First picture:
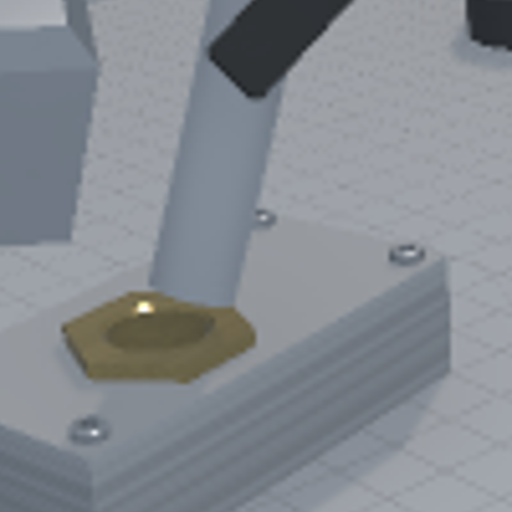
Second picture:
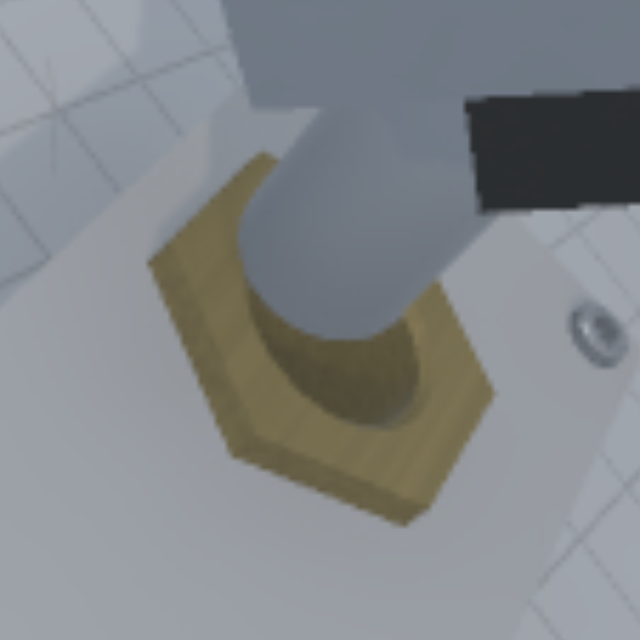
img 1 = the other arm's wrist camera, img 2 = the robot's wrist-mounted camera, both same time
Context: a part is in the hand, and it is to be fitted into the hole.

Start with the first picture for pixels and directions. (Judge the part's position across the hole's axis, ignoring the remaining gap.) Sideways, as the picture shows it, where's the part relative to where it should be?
Too far right
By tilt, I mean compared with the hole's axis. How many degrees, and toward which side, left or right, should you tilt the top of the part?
17 degrees, left
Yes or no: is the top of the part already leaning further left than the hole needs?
no
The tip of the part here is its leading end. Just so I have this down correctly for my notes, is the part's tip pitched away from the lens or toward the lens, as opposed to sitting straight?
Toward
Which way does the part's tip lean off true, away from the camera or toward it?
Toward
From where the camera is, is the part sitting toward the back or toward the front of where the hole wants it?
front
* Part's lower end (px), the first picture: (191, 291)
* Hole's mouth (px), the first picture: (157, 326)
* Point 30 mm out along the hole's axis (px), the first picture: (141, 155)
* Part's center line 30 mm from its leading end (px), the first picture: (231, 113)
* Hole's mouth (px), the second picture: (342, 321)
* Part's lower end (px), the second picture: (329, 252)
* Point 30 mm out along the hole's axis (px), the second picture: (597, 109)
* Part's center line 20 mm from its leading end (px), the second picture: (441, 123)
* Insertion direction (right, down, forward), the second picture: [-0.68, 0.60, 0.43]
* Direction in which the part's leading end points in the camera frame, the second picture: [-0.48, 0.55, 0.69]
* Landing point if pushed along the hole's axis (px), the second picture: (279, 295)
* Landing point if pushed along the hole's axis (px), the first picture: (194, 326)
